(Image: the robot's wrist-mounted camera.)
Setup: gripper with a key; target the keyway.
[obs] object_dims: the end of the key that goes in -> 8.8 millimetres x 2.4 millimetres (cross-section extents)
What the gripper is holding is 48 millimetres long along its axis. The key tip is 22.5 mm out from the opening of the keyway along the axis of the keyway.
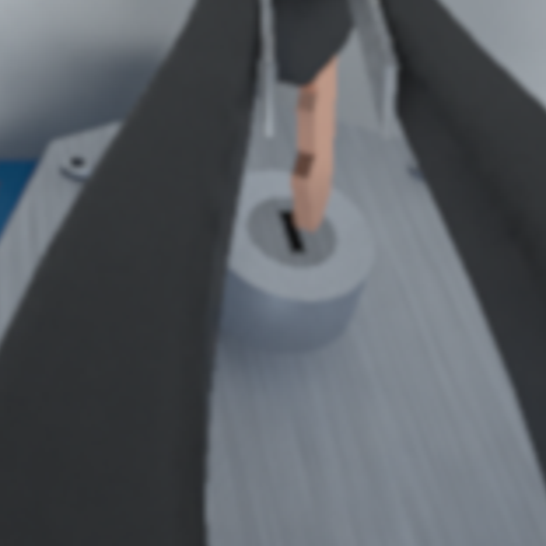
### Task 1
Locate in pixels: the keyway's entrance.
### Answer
[291, 231]

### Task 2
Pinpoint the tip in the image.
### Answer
[309, 224]

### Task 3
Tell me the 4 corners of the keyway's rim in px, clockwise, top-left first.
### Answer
[277, 210], [293, 210], [306, 253], [290, 253]

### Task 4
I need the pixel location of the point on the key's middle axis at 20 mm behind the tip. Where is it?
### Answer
[314, 90]

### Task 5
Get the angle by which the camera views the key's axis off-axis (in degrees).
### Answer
55

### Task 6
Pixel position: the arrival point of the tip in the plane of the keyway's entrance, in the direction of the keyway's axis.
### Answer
[273, 333]

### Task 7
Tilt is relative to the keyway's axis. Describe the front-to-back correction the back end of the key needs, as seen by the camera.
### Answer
Leaning toward the camera

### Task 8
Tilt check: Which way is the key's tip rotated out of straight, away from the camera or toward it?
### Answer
The tip is rotated 8° toward the camera.

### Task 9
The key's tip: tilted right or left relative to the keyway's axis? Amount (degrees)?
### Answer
13° right

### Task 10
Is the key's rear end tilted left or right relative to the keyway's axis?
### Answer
Left

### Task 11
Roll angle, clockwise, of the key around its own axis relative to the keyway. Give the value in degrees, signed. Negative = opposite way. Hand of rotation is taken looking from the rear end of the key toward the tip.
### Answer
38

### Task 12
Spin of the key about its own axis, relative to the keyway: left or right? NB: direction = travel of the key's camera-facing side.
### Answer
Left

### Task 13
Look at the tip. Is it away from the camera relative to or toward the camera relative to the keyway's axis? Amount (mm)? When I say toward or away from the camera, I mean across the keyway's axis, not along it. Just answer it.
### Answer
20.4 mm toward

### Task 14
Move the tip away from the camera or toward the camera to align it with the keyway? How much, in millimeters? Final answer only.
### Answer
20.4 mm away

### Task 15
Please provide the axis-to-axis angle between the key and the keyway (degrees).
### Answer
15
